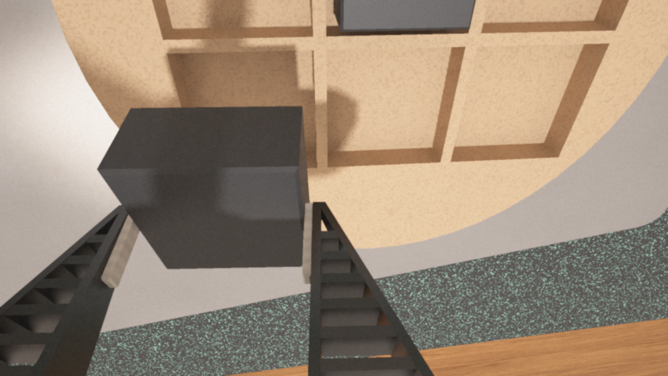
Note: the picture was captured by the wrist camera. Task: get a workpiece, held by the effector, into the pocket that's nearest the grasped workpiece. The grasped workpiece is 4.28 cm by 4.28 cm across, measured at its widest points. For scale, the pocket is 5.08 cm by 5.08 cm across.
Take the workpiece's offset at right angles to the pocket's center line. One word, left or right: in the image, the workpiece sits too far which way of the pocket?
left

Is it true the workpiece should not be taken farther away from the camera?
No

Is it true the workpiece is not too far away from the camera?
Yes

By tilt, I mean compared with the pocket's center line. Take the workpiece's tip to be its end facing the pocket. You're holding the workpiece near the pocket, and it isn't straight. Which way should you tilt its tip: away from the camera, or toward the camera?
away

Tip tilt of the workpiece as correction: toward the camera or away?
As correction, the tip should be tilted 12° away from the camera.
